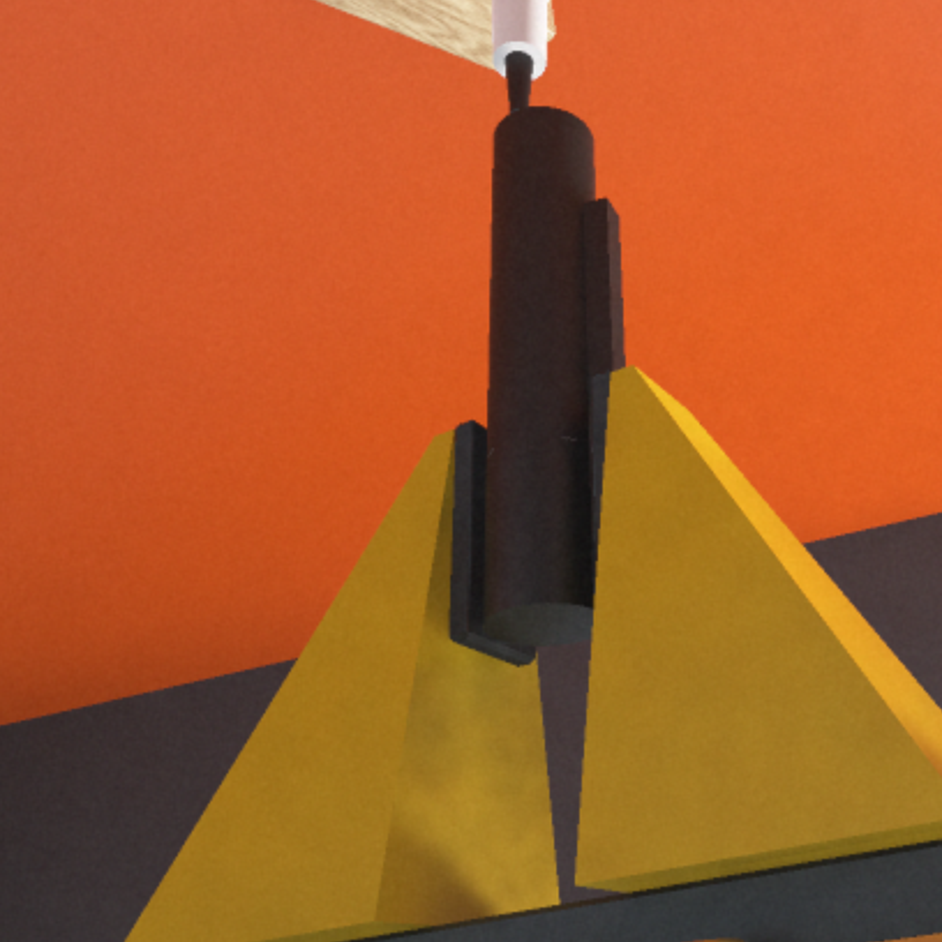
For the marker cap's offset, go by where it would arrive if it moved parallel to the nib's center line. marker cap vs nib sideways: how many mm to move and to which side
2.7 mm, left
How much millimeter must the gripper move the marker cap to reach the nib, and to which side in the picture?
2.7 mm to the left
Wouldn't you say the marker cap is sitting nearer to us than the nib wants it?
Yes
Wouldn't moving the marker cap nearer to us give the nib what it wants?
No
